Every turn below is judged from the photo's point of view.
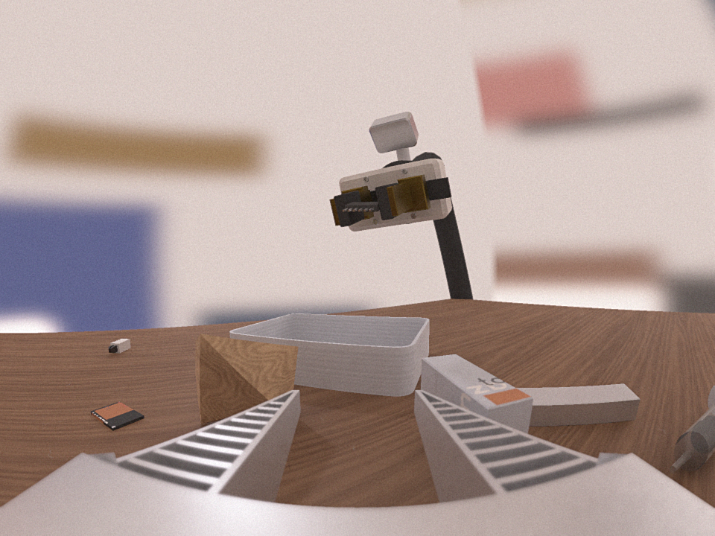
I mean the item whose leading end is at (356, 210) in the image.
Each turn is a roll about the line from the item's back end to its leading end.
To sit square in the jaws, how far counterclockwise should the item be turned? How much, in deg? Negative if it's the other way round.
10
